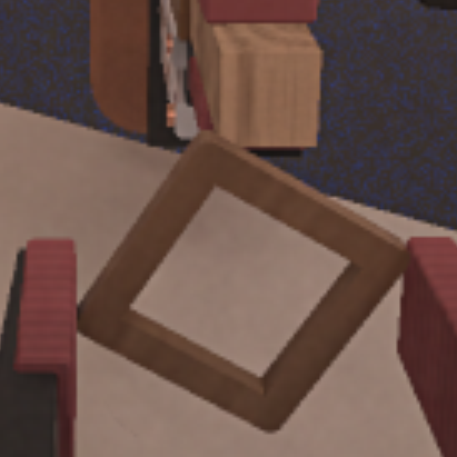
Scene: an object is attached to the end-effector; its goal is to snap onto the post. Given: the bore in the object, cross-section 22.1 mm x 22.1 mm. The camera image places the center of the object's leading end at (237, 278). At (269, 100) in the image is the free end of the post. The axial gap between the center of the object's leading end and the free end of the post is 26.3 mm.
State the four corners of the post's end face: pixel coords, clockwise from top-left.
(221, 53), (321, 52), (316, 146), (218, 146)
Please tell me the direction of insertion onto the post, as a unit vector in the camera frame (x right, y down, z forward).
[0.02, -0.33, 0.94]
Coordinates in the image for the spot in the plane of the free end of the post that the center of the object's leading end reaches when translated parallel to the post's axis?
(218, 198)
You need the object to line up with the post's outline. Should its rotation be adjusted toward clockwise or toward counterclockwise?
It should be adjusted toward counterclockwise.
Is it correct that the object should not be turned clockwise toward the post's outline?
Yes
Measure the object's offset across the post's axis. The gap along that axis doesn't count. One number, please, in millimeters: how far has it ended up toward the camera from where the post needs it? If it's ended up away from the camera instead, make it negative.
-12.7 mm
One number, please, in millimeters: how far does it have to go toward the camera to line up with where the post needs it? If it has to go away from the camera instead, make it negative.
+12.7 mm
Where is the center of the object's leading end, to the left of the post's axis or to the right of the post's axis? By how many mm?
left, 11.2 mm
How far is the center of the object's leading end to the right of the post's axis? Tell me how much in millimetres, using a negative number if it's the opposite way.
-11.2
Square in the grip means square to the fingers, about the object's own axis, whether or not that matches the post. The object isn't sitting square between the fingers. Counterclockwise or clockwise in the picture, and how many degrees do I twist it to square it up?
Counterclockwise, 32°
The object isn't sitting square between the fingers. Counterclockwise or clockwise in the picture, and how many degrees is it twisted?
Clockwise, 32°
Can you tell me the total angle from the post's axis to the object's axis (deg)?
2 degrees
